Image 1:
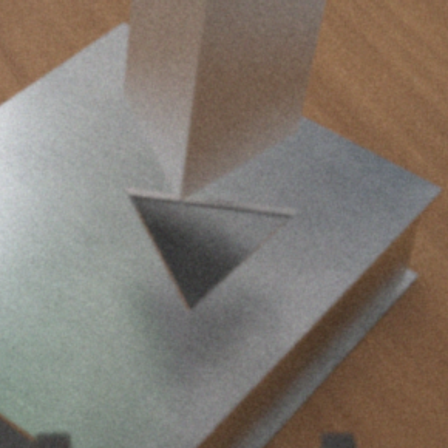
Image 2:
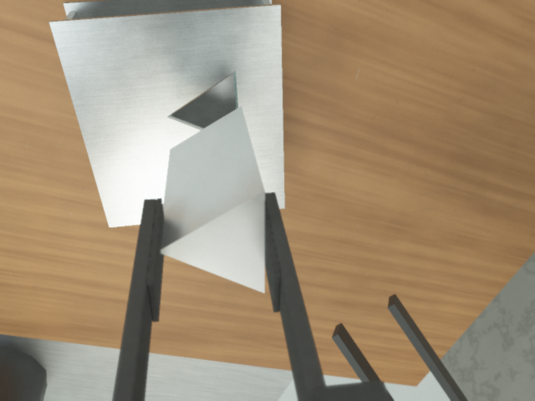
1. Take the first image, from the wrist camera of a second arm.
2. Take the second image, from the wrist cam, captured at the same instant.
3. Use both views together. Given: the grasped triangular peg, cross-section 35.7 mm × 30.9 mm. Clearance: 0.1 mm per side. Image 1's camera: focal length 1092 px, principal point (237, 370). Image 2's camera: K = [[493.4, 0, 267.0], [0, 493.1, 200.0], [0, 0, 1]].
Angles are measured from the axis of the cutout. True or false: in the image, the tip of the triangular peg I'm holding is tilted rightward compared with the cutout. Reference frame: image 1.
False
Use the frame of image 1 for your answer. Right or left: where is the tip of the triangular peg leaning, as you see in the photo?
left
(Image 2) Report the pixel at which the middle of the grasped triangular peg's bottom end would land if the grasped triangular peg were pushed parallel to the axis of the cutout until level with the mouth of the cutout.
(215, 117)
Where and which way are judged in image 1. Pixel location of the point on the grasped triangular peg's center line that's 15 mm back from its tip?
(210, 71)
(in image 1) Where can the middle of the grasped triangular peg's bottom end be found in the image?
(200, 140)
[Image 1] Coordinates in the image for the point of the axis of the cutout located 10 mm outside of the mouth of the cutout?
(205, 200)
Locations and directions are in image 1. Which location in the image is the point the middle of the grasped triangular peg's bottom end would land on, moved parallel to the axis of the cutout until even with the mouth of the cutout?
(196, 242)
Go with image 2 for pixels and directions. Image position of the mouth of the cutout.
(214, 112)
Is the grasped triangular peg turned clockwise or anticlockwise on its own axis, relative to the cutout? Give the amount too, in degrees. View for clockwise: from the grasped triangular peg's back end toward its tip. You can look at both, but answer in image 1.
3.5 degrees clockwise
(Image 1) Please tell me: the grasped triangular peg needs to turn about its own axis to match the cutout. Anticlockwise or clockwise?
anticlockwise
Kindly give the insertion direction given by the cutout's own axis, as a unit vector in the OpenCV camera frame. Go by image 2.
[-0.13, -0.58, 0.80]
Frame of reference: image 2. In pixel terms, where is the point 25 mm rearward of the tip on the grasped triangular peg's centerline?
(221, 171)
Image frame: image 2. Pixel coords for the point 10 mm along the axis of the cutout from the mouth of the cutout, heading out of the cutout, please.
(215, 122)
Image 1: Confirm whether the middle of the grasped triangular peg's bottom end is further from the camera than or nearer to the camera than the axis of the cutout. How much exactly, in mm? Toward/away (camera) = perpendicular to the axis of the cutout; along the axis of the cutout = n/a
2 mm nearer
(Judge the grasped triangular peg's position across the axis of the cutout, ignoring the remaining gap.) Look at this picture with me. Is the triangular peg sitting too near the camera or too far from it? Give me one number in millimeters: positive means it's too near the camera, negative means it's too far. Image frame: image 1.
+2 mm
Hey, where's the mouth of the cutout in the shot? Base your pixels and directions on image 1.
(204, 234)
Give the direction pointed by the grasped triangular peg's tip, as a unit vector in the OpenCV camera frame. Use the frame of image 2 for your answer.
[-0.13, -0.47, 0.88]
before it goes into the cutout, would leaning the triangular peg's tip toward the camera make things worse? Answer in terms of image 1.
yes
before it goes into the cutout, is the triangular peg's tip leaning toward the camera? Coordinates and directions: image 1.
yes
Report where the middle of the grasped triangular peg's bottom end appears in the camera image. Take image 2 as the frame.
(218, 147)
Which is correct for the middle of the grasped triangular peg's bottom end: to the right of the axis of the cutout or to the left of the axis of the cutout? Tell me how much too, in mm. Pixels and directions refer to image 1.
2 mm left
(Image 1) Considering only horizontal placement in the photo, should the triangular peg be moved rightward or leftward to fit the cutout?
It should be moved rightward.
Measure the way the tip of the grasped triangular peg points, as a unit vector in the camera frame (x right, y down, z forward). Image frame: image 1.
[-0.15, 0.69, 0.71]
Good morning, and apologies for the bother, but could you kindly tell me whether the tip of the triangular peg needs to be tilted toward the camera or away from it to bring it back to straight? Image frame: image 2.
Toward
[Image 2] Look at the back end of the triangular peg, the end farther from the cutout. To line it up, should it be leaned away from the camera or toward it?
Away
